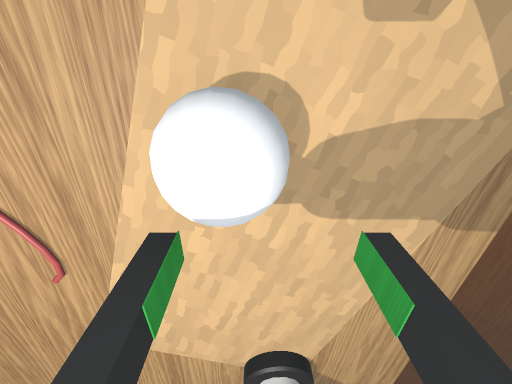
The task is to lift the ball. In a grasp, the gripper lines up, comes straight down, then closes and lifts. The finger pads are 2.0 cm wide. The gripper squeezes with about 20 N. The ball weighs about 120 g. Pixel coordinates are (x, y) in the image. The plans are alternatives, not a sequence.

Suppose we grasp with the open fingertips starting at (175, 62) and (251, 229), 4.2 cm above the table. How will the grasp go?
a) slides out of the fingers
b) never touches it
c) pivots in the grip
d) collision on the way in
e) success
e

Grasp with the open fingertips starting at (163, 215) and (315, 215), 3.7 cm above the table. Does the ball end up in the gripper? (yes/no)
no

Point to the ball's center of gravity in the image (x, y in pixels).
(223, 159)

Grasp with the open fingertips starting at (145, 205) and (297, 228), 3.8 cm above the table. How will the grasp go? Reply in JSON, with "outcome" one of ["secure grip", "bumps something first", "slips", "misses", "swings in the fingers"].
{"outcome": "slips"}

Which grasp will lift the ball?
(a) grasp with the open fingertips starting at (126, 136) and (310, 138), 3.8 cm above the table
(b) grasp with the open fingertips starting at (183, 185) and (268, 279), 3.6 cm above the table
(a)

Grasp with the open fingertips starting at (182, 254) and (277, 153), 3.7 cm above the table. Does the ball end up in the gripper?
No

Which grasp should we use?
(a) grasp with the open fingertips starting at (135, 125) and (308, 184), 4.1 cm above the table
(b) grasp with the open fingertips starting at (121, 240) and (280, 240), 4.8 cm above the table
(a)

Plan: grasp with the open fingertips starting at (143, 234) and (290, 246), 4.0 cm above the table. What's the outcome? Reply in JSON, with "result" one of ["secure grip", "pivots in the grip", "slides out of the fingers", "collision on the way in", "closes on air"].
{"result": "closes on air"}

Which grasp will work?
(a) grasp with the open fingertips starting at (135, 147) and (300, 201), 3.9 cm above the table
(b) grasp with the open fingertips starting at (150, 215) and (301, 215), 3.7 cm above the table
(a)
